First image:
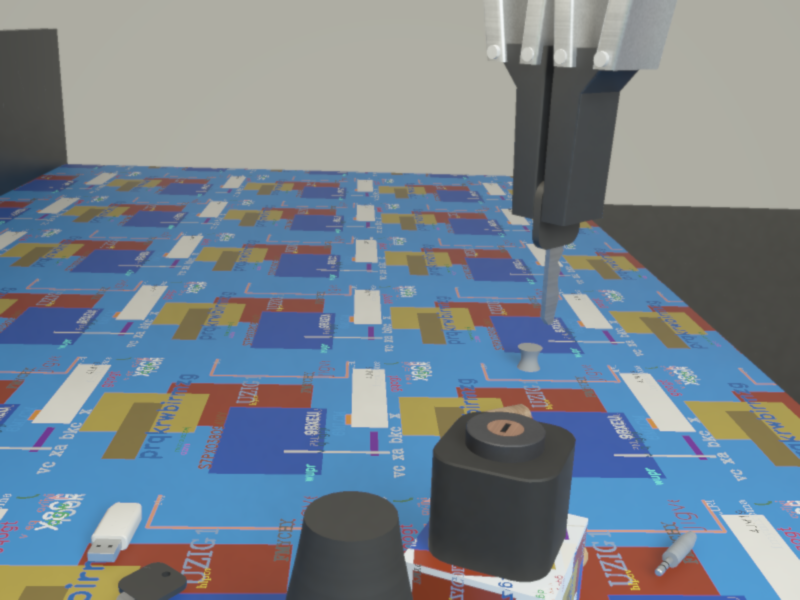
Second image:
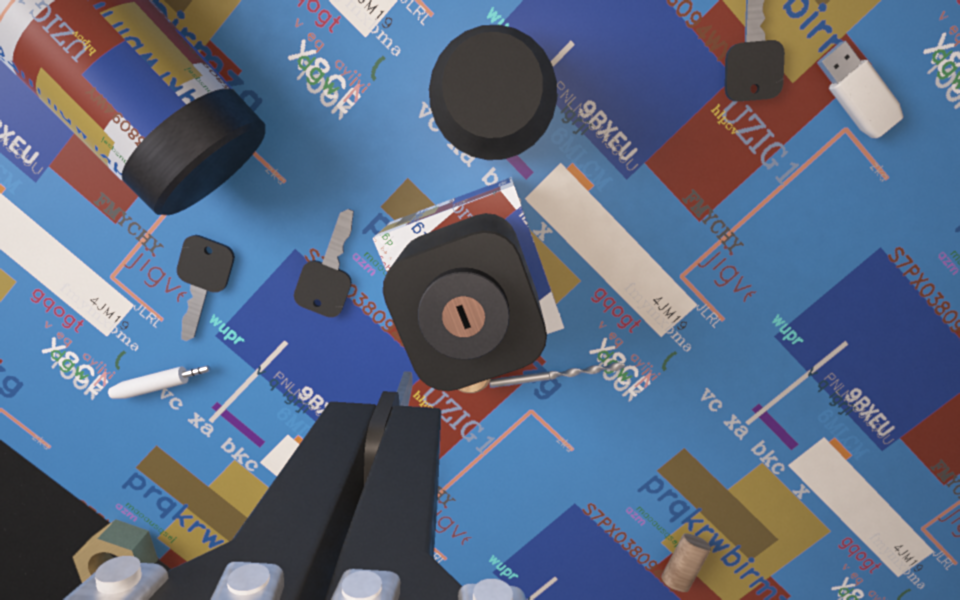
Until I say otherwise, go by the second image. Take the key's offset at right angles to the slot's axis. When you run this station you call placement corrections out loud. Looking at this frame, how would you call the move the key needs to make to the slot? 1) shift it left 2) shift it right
2
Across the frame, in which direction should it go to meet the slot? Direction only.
right
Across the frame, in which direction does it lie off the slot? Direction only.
left
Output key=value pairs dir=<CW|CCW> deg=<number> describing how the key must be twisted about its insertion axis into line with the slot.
dir=CCW deg=24
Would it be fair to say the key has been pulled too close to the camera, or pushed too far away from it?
pushed
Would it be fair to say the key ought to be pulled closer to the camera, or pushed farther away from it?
pulled
